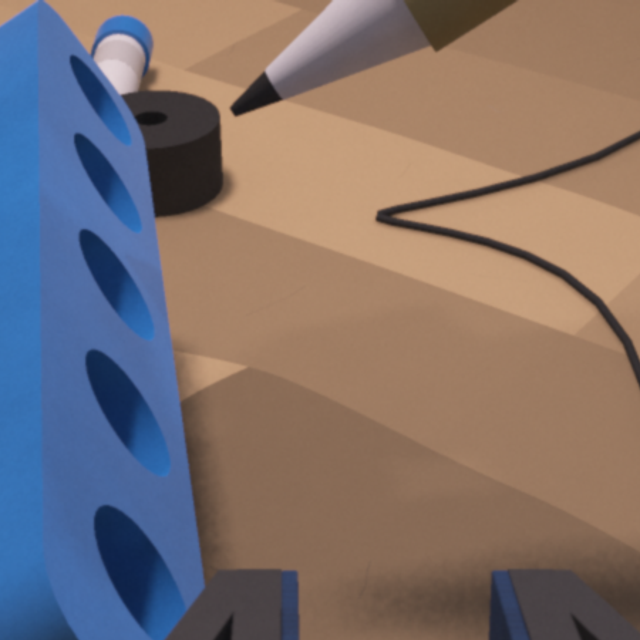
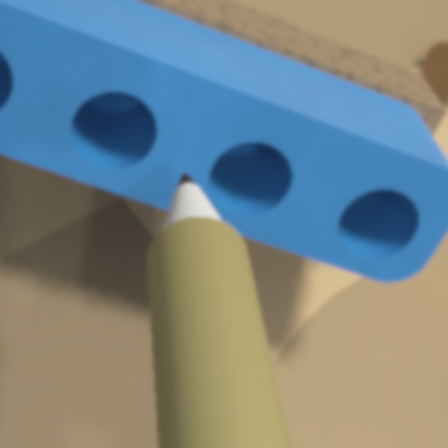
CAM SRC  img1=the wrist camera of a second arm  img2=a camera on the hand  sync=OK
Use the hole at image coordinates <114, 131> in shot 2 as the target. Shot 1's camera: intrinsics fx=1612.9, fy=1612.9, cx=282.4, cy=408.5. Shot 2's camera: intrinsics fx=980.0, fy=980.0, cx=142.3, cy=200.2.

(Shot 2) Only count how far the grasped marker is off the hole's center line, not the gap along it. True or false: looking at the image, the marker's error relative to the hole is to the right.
True
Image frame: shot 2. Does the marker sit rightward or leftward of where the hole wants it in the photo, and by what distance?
Rightward, 14.9 mm
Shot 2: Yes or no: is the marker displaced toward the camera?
Yes
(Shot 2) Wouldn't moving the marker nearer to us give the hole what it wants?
No
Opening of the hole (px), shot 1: (117, 284)
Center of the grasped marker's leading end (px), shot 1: (232, 112)
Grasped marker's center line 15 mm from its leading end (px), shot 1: (314, 59)
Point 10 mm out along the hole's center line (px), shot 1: (170, 251)
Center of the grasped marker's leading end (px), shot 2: (185, 176)
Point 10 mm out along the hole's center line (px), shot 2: (114, 150)
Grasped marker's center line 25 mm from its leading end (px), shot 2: (194, 241)
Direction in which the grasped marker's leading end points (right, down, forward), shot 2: [-0.03, -0.50, 0.87]
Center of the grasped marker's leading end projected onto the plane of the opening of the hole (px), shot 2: (177, 118)
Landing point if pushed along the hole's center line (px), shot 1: (83, 208)
